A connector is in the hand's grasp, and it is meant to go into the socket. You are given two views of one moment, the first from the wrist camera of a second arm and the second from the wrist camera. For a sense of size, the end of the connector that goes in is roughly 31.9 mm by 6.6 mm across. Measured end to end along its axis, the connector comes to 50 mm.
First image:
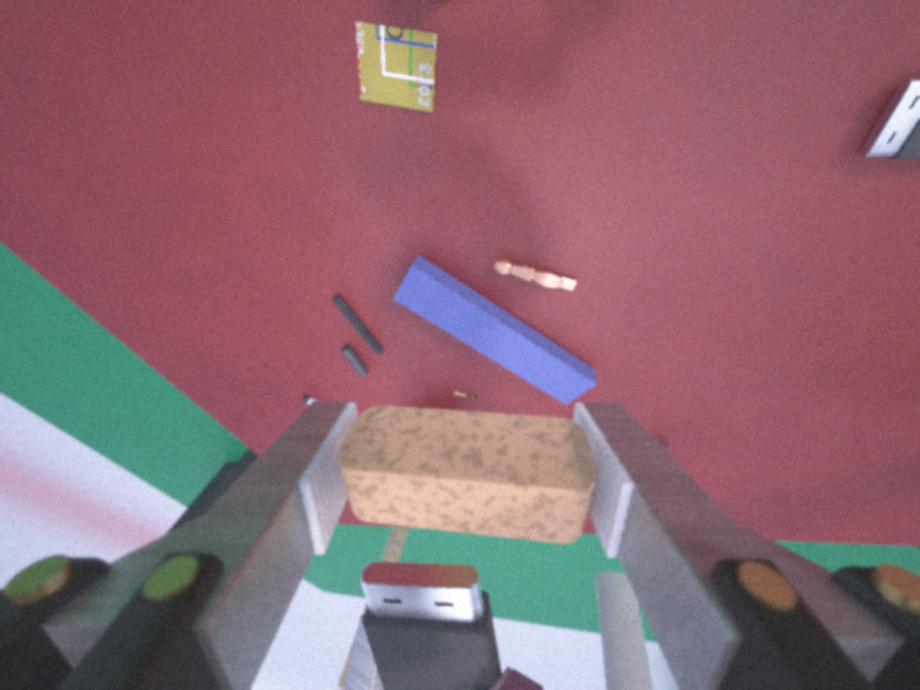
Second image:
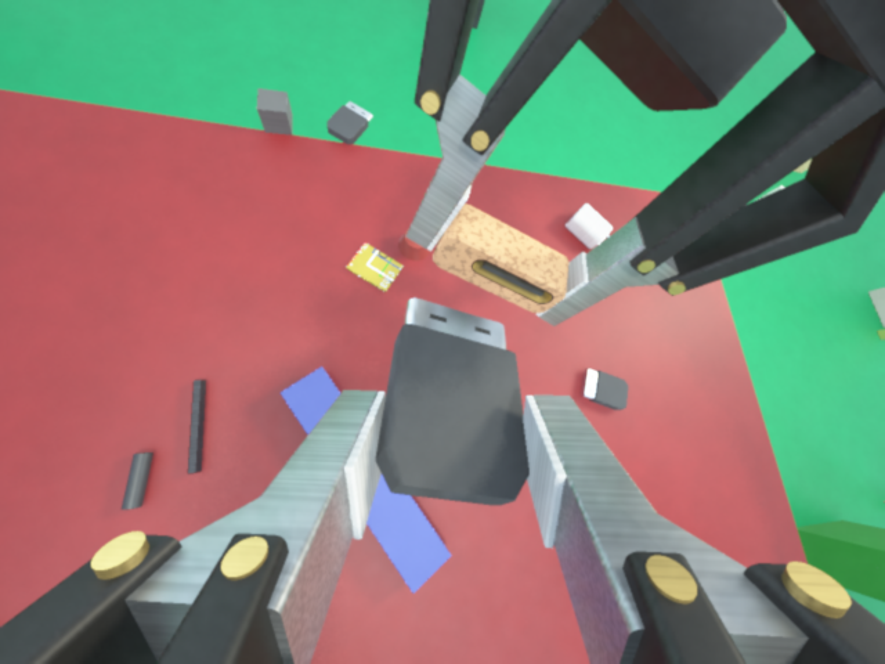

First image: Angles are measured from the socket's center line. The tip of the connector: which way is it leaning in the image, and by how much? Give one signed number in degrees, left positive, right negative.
6.2°
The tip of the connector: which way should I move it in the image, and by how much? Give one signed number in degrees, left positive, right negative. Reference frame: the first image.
-6.2°
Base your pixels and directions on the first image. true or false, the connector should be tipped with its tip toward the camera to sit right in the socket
true
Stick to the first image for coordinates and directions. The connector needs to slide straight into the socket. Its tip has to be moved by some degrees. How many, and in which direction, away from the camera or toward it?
14.2 degrees, toward the camera.
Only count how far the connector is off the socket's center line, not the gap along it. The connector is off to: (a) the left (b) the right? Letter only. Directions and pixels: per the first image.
a
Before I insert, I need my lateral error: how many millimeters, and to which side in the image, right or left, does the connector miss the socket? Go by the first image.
18.1 mm, left
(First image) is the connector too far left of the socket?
yes
